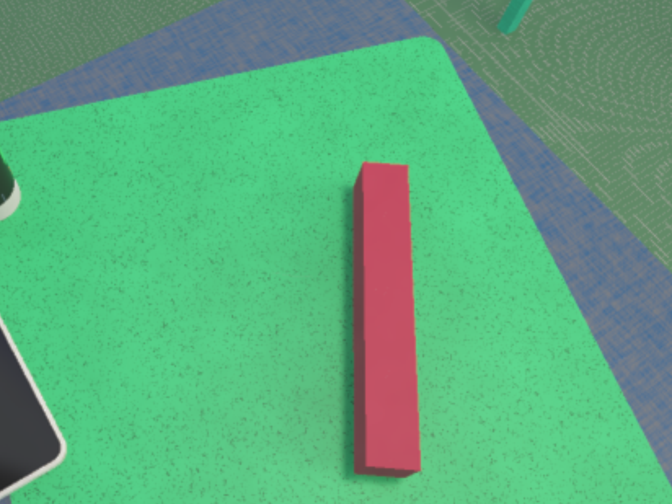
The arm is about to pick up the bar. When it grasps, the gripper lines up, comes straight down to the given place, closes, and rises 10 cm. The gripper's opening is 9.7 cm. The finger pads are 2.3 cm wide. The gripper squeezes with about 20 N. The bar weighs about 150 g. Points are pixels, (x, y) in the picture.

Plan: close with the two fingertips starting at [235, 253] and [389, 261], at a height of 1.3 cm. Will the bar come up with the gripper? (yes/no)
no
